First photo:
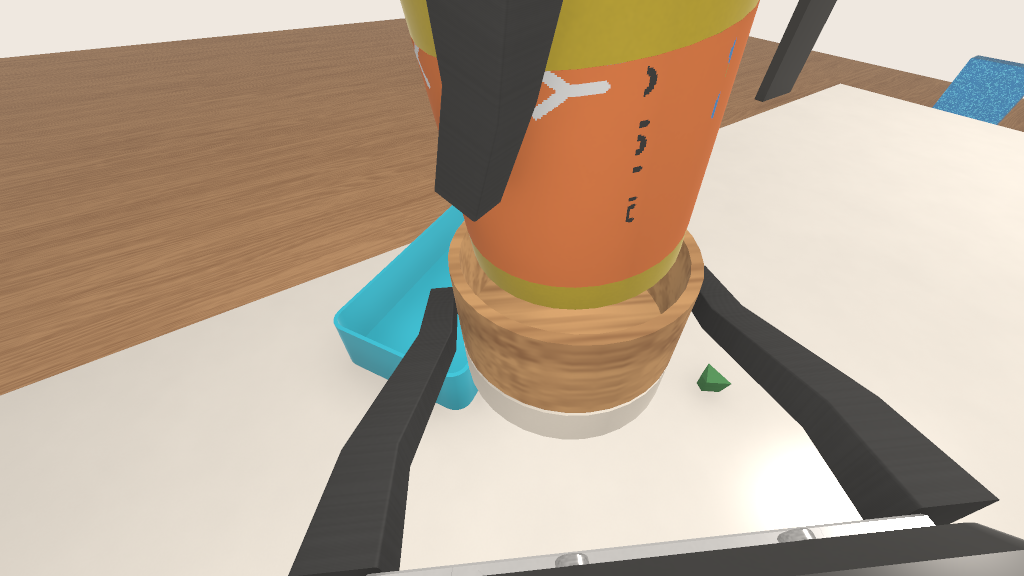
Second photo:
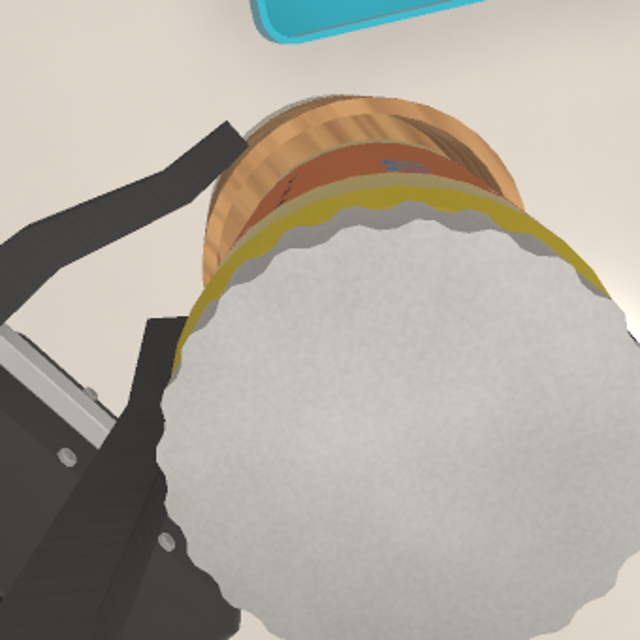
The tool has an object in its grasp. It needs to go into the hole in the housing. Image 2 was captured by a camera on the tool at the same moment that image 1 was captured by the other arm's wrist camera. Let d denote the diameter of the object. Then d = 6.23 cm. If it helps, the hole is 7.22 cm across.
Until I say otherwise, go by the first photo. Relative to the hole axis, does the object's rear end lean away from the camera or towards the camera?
towards
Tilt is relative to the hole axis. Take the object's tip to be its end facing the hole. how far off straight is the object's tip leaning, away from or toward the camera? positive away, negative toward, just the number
+8°
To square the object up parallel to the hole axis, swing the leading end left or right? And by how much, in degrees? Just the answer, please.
left, 4°
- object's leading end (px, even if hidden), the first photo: (572, 230)
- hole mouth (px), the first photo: (571, 246)
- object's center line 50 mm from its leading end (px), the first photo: (573, 53)
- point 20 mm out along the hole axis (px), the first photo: (576, 190)
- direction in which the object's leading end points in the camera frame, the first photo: [0.12, 0.62, 0.78]
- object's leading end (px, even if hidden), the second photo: (372, 276)
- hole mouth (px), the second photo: (367, 269)
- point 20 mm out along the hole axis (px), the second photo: (385, 292)
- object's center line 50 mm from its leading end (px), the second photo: (385, 355)
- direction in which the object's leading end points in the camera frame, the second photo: [0.10, -0.32, 0.94]
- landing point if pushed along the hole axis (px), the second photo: (367, 269)
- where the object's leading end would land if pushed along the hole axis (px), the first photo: (571, 246)
